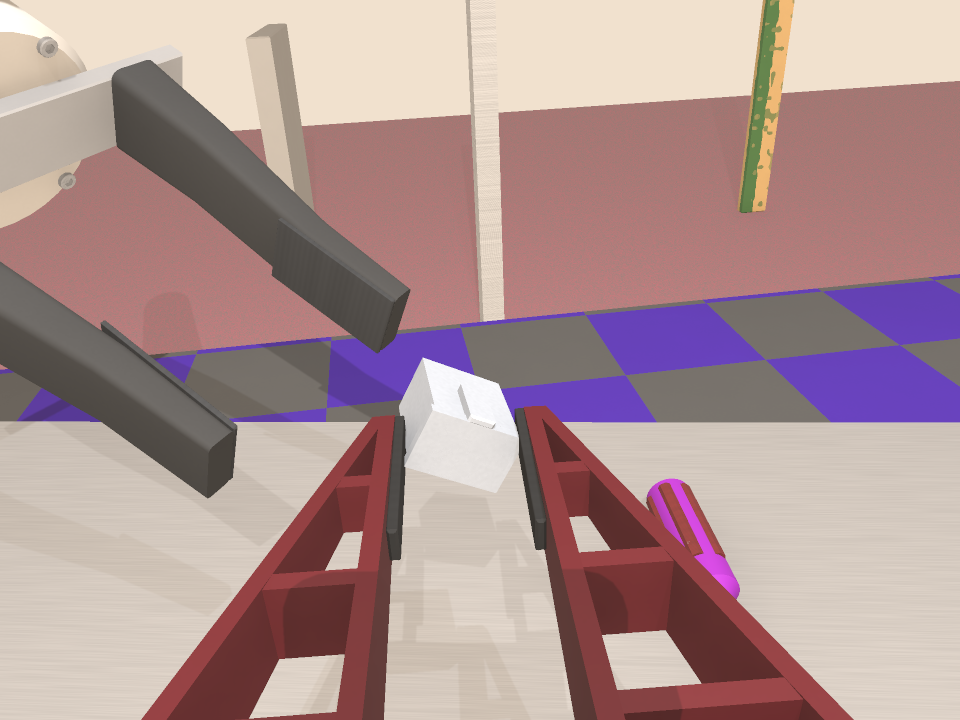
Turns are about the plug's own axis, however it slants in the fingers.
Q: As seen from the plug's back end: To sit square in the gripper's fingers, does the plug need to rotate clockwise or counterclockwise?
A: counterclockwise
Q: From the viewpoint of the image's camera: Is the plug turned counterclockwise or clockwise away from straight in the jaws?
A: clockwise
